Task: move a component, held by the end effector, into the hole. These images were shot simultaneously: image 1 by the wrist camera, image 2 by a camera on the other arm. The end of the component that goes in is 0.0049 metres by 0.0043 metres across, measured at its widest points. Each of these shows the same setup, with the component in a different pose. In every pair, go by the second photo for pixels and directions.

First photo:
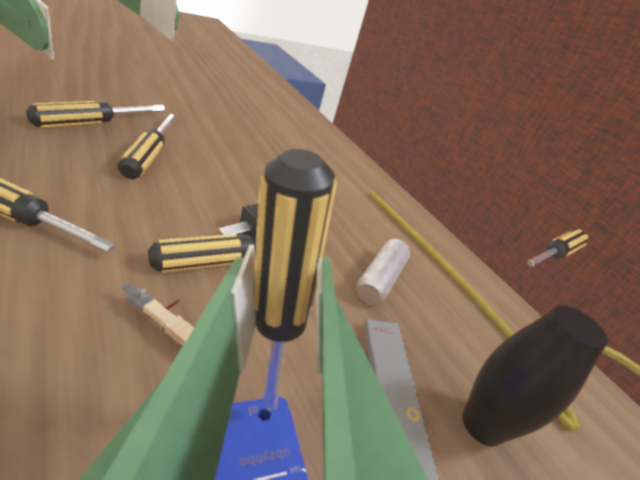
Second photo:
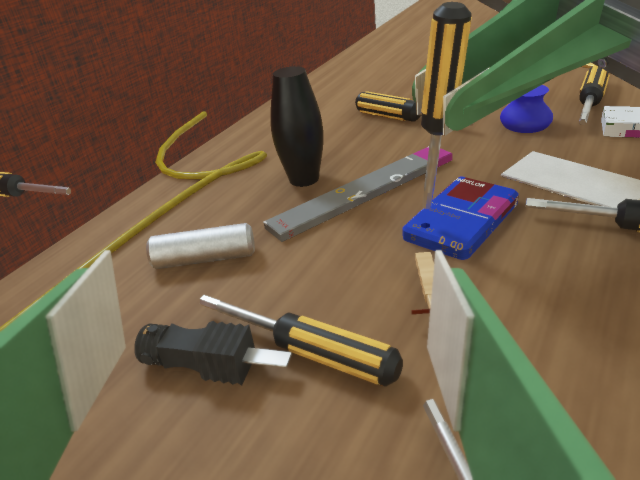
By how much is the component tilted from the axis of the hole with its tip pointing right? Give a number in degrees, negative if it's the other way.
-6

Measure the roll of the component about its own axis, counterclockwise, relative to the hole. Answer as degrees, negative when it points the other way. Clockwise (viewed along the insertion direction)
-14

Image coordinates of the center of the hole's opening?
(425, 225)

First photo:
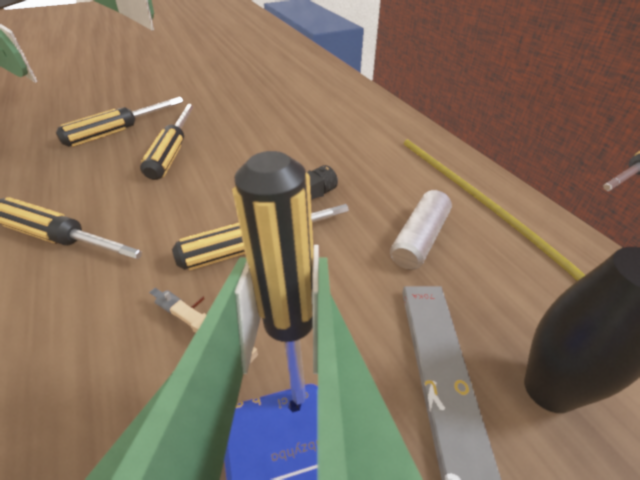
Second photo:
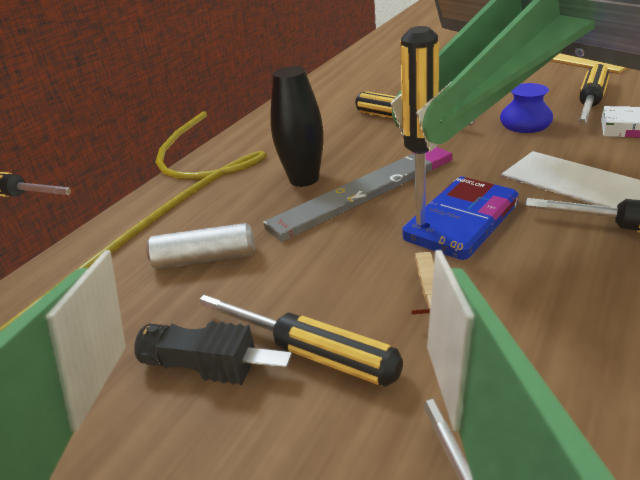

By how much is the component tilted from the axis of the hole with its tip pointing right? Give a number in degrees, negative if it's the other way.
0

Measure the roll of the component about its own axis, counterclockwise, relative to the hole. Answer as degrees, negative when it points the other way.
-1

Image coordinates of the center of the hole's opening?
(425, 225)

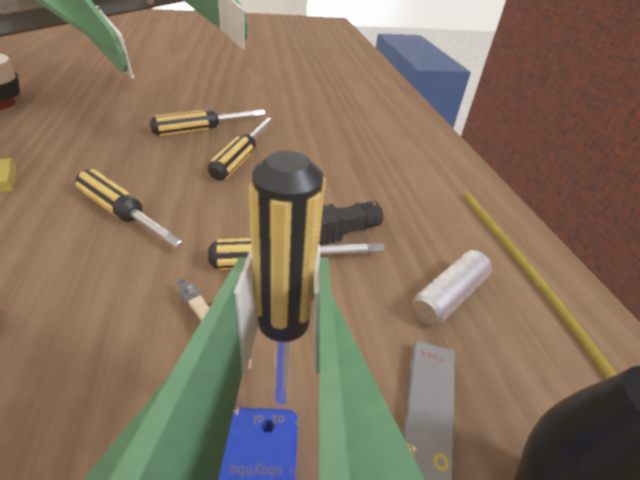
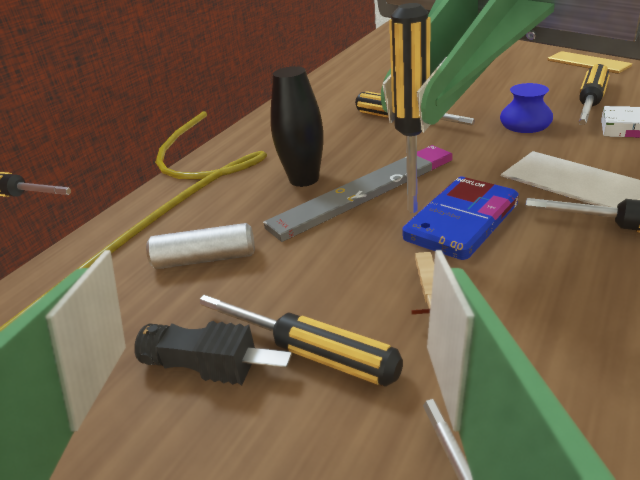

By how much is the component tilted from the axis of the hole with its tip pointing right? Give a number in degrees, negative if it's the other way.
0

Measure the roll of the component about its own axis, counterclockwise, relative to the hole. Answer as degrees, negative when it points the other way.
15

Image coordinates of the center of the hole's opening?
(425, 225)

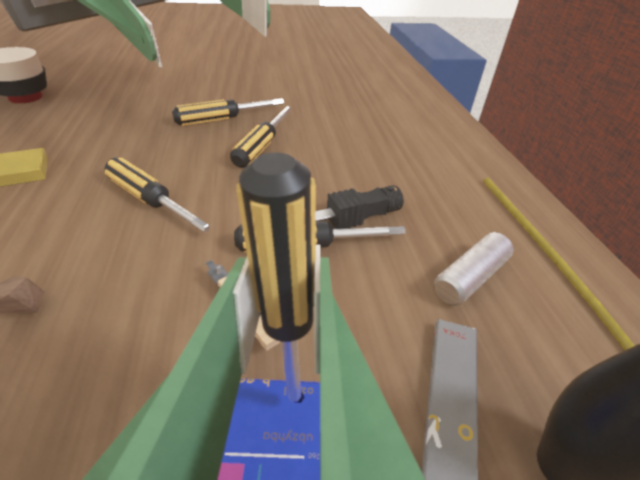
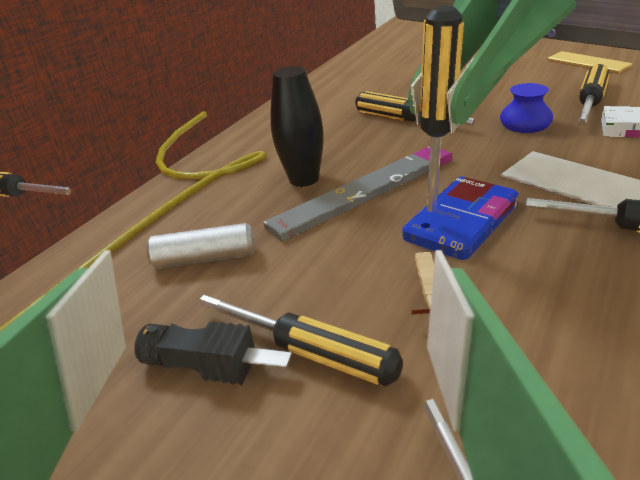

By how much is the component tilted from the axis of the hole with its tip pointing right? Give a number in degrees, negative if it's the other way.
-3

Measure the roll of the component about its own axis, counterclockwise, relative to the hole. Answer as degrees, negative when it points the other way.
1

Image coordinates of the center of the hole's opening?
(425, 225)

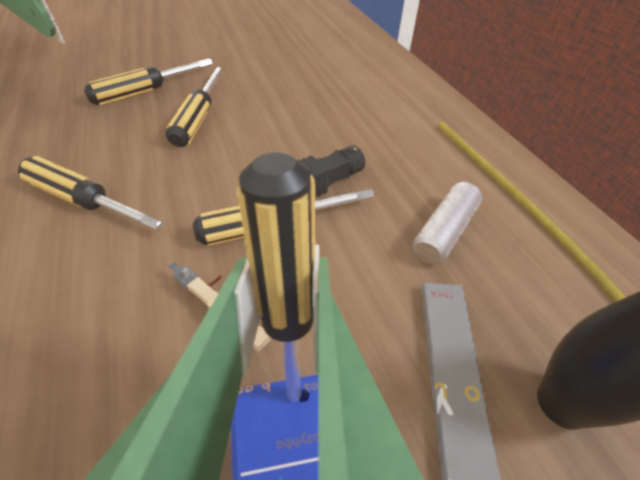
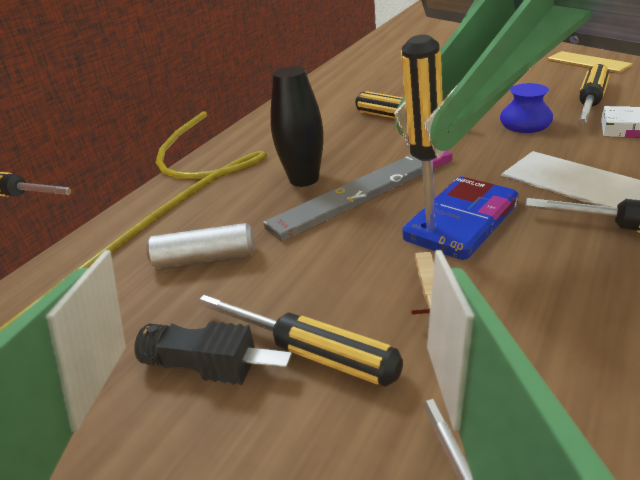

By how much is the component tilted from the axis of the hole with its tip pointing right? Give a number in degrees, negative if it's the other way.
3

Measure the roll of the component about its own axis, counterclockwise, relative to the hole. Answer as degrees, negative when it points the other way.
-1

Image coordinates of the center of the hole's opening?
(425, 225)

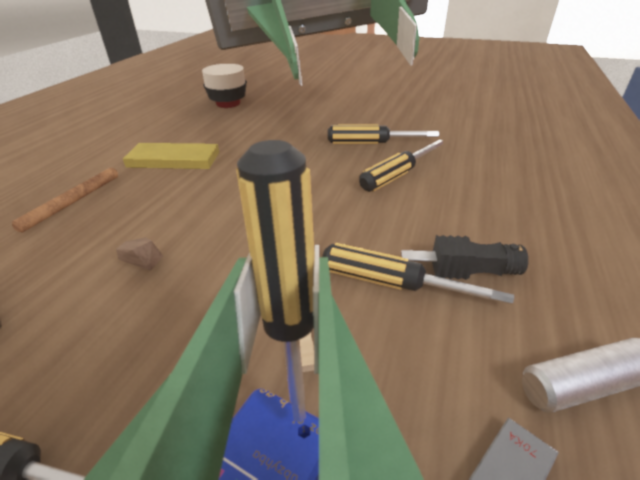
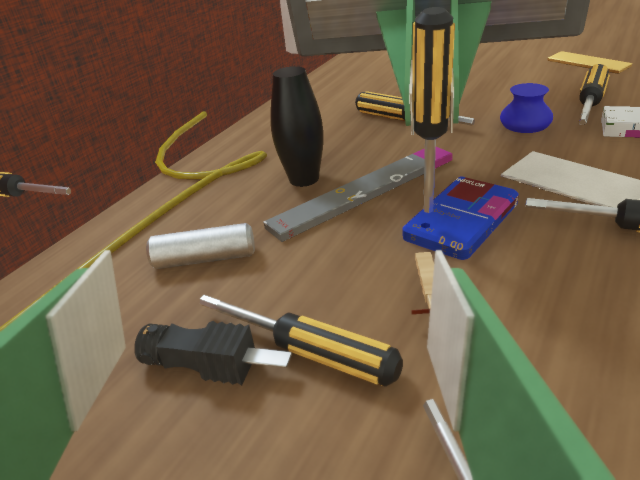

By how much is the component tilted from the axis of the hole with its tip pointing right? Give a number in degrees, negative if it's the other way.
-1

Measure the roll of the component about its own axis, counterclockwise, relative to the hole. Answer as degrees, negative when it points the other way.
8

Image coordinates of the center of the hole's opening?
(425, 225)
